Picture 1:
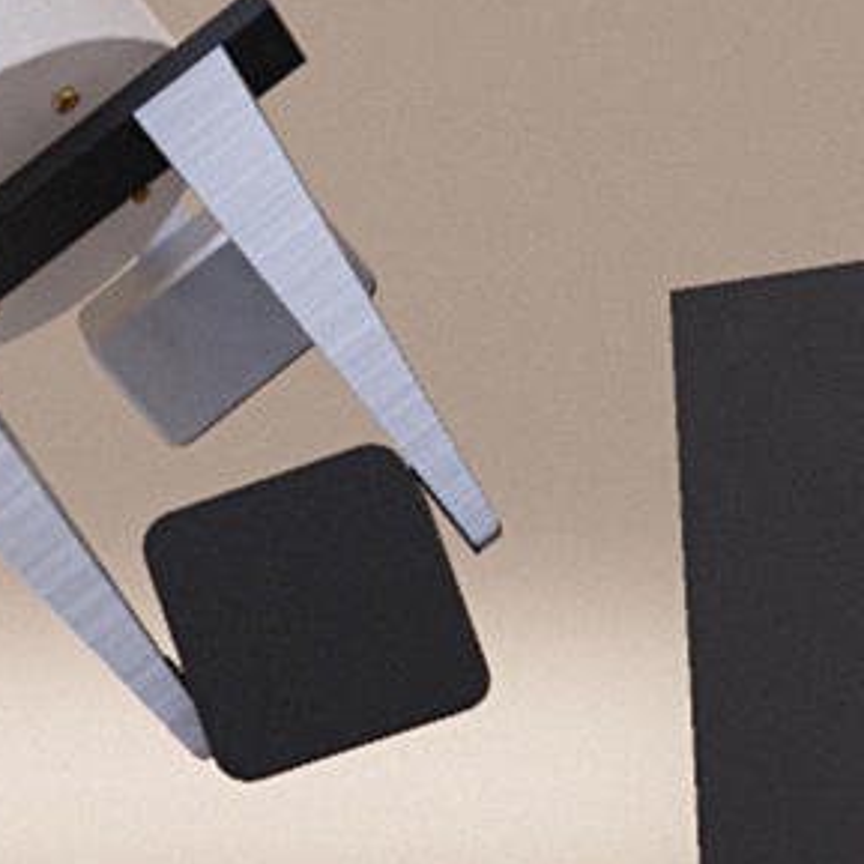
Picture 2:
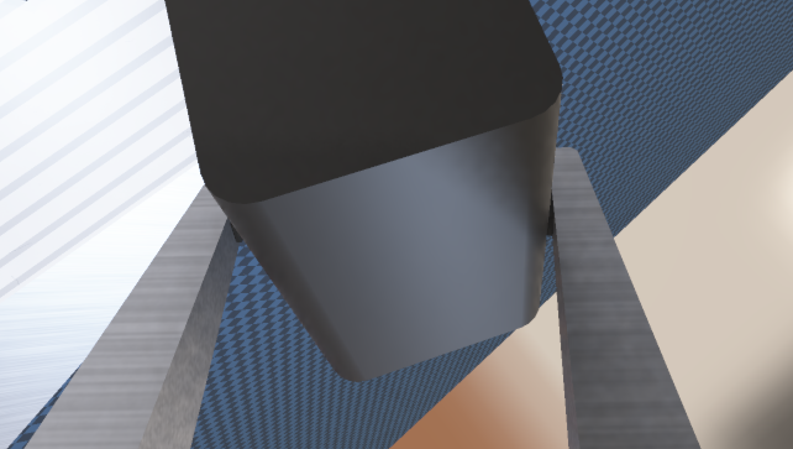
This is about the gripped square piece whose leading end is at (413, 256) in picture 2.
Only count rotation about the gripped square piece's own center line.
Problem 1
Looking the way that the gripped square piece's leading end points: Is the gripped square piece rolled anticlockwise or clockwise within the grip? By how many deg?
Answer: anticlockwise, 18 degrees
